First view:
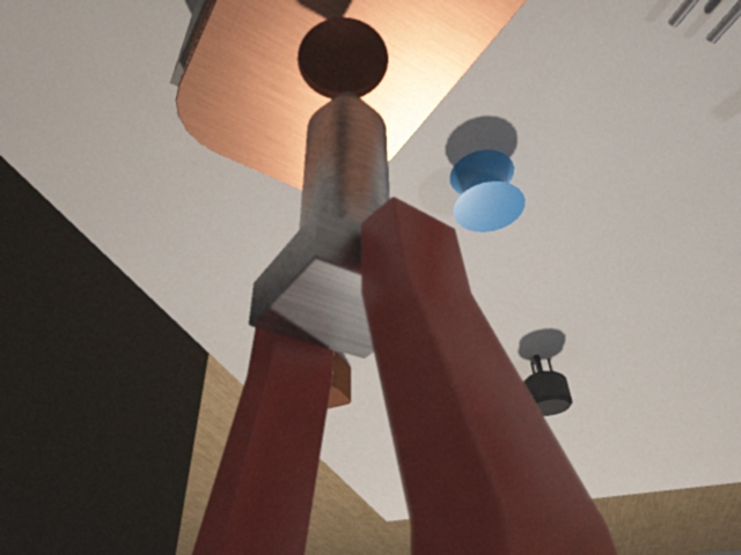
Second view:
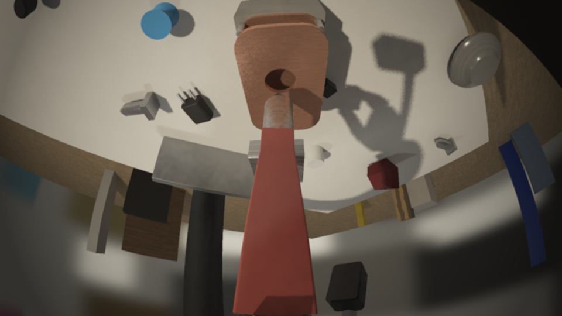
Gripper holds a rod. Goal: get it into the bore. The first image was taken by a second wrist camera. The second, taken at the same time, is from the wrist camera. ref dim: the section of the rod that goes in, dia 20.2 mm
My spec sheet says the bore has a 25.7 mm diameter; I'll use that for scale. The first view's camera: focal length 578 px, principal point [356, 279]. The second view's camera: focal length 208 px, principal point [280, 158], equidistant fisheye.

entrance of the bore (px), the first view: [343, 61]
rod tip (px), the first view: [347, 101]
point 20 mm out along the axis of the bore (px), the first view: [343, 104]
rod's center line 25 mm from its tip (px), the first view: [346, 170]
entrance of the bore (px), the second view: [280, 81]
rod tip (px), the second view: [279, 96]
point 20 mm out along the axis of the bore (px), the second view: [280, 98]
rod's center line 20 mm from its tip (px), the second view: [278, 114]
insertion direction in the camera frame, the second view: [-0.02, -0.86, 0.51]
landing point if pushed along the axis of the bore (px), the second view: [278, 81]
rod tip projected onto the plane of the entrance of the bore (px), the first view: [347, 63]
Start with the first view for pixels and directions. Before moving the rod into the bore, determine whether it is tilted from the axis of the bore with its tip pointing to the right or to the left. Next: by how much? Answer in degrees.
right, 1°
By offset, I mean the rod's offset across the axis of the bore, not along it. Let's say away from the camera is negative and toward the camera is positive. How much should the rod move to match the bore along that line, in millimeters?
+0.7 mm
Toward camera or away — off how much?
0.7 mm away from the camera.
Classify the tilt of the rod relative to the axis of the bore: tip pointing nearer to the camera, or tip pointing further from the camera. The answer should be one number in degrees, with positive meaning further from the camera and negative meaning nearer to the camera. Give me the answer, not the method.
-4
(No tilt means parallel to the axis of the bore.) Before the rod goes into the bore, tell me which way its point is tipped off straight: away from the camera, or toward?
Toward
